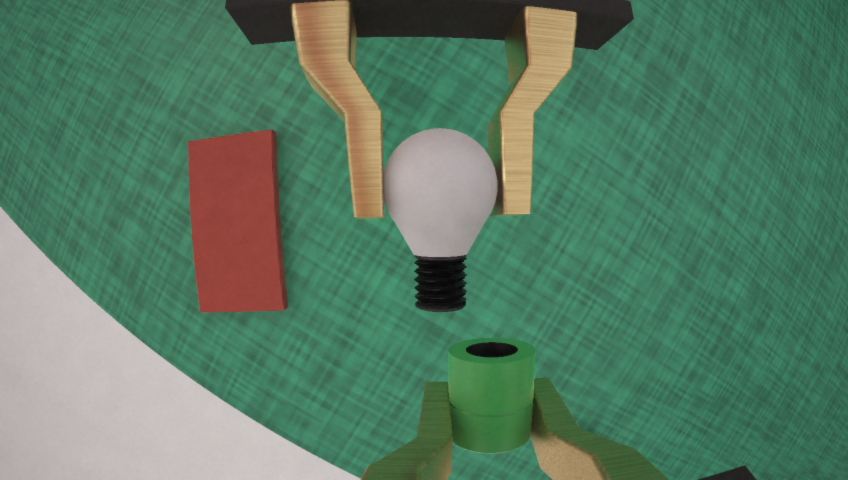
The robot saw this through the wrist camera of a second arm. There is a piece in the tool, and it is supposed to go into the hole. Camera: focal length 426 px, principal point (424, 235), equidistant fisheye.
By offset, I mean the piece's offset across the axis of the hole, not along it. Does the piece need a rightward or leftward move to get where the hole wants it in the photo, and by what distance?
Rightward, 12.1 mm
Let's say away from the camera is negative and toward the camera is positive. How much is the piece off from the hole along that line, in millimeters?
+6.8 mm
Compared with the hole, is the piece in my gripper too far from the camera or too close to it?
It's too close to the camera.
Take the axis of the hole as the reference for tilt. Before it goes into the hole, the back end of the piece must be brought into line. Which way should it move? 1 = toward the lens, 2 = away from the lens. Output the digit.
2
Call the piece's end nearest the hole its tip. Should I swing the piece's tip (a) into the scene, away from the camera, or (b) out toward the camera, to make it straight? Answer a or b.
b
